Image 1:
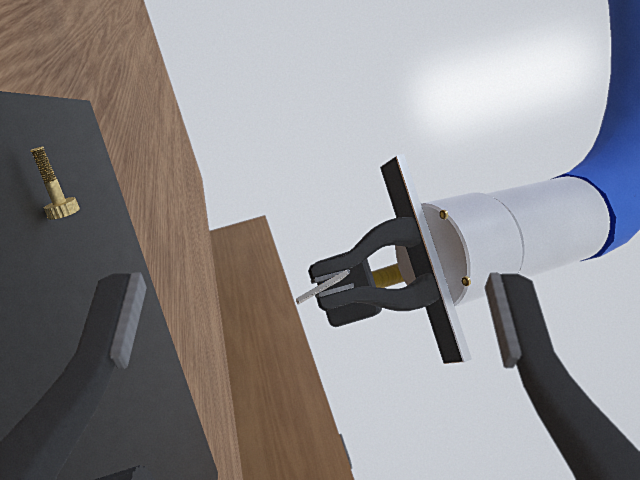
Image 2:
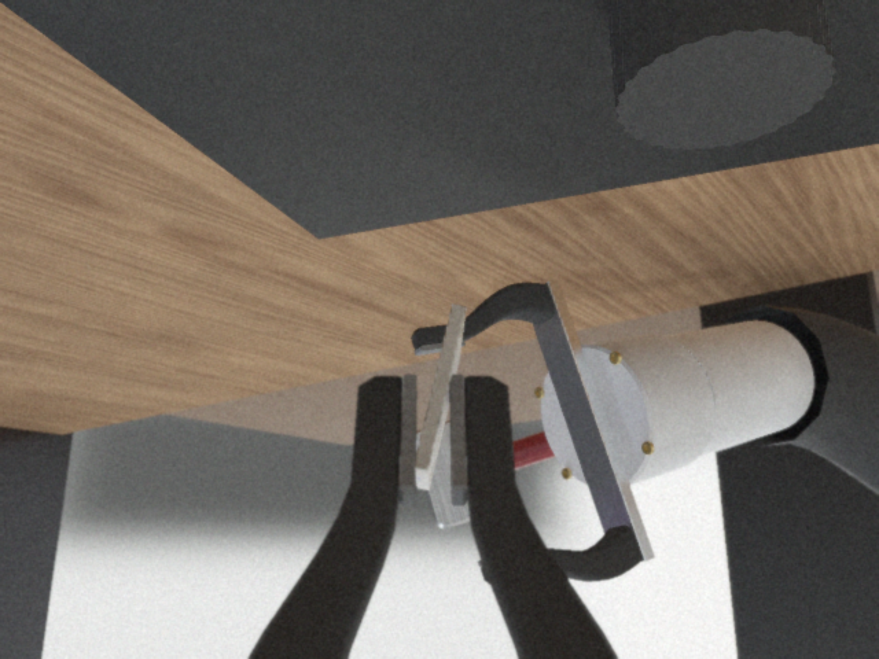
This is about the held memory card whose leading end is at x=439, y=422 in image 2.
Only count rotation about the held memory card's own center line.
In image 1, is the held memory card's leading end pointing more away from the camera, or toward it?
Toward
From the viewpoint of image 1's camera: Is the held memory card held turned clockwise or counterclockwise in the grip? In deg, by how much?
Counterclockwise, 13 degrees
